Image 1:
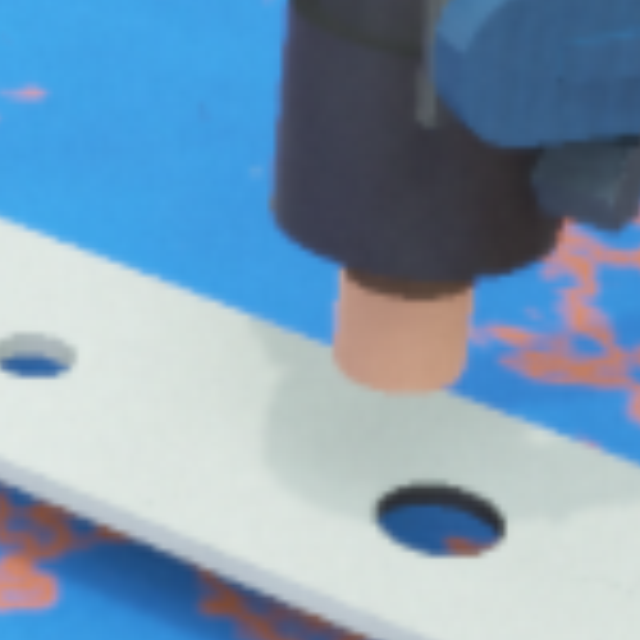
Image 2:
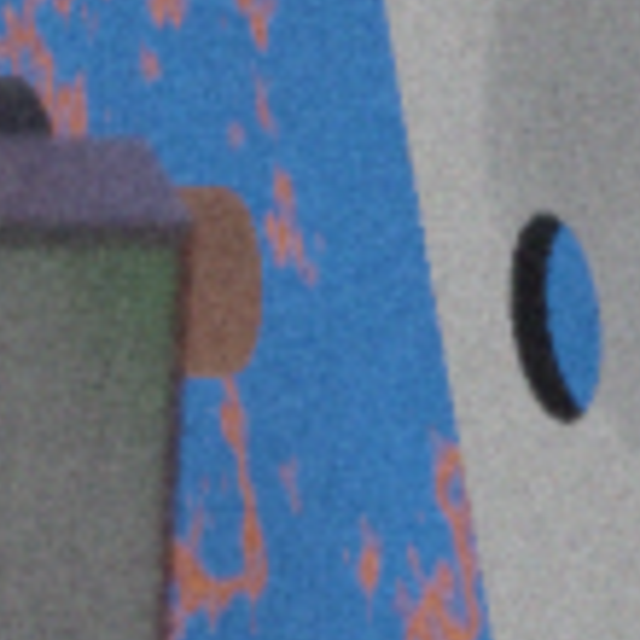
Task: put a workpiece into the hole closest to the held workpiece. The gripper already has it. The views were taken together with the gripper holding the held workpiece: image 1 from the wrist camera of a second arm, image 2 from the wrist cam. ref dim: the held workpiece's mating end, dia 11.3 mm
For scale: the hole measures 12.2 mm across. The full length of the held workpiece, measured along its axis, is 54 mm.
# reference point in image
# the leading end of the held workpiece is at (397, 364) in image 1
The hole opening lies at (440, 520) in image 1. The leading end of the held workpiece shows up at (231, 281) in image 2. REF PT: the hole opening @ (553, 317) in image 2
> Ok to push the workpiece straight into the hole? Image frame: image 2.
No. Tilt the workpiece's tail end 3° down in the image, pivoting on its tip. Shift the workpiece 2.8 mm down in the image and 6.3 mm closer to the camera. Then guide it straight in.
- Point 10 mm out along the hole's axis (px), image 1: (456, 424)
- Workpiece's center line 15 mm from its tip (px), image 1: (417, 198)
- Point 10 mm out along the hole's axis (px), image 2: (388, 324)
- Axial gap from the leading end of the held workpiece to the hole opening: 17.1 mm
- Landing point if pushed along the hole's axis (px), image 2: (503, 270)
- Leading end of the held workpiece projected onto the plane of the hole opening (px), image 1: (371, 532)
